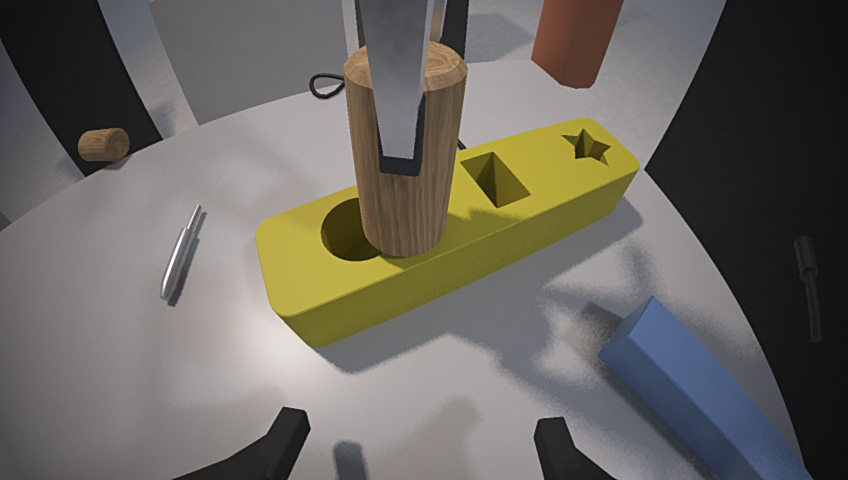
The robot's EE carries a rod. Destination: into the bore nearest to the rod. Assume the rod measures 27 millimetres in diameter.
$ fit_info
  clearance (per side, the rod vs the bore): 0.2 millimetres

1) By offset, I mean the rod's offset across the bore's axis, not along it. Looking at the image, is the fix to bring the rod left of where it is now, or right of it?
The fix is to bring it left.
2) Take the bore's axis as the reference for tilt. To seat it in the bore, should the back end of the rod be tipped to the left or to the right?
left
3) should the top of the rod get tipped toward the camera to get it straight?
yes
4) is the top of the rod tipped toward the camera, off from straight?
no
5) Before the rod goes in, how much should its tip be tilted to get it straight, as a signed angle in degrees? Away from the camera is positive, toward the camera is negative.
+2°
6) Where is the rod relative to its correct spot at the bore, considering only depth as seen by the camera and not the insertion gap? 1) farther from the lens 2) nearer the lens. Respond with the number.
2
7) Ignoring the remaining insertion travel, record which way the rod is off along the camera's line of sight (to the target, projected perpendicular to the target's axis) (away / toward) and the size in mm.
Toward, 4.3 mm
